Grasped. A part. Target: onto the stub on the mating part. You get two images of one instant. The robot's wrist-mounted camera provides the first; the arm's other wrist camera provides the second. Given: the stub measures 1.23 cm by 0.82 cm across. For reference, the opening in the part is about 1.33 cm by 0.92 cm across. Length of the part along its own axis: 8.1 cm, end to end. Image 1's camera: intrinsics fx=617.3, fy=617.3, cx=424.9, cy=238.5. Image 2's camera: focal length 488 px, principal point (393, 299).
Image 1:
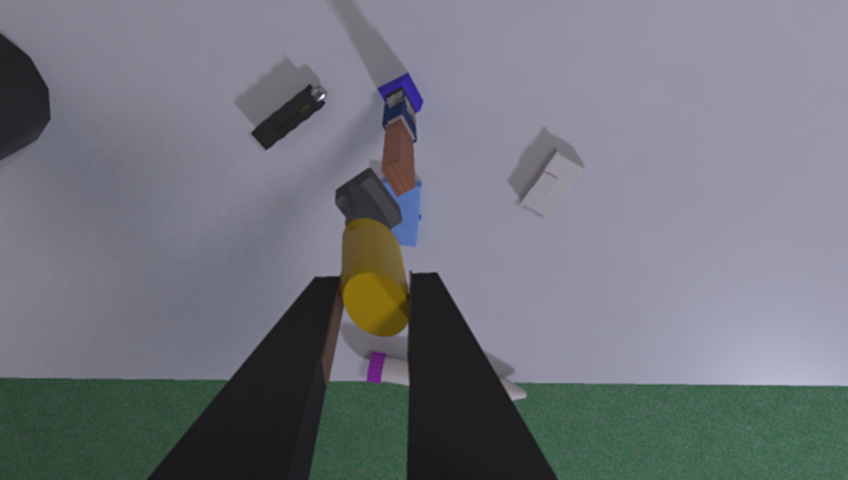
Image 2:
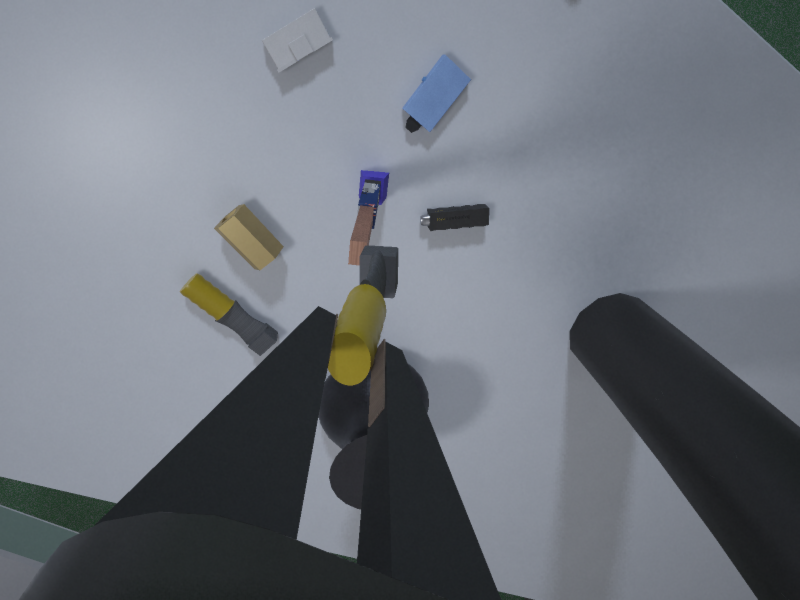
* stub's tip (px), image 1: (398, 179)
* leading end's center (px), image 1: (368, 199)
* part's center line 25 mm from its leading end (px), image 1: (370, 224)
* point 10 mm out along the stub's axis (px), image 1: (398, 188)
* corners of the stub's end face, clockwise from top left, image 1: (381, 170), (400, 160), (415, 187), (396, 197)
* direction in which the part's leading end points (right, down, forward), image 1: [-0.11, -0.39, 0.91]
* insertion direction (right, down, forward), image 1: [-0.03, -0.43, 0.90]
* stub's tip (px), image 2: (357, 253)
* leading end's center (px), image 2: (381, 266)
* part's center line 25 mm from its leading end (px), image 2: (373, 288)
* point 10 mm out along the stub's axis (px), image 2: (355, 261)
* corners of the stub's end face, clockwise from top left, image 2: (350, 240), (367, 242), (364, 266), (348, 264)
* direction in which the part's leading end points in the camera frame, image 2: [0.11, -0.43, 0.90]
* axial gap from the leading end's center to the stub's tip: 0.0093 m
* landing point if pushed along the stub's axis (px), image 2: (382, 258)
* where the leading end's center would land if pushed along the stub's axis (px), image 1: (369, 190)
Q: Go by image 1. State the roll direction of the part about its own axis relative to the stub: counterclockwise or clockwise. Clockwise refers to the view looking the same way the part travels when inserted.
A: counterclockwise
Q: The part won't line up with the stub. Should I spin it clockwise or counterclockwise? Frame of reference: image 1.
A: Spin it 5° clockwise.
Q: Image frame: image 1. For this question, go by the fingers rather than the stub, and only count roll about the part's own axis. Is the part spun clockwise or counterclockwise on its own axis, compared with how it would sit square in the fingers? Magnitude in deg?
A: 31° counterclockwise
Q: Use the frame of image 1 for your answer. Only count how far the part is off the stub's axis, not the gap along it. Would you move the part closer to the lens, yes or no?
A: Yes
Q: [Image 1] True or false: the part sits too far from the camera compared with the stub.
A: True
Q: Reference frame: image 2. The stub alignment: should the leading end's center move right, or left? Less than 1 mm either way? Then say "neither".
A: left
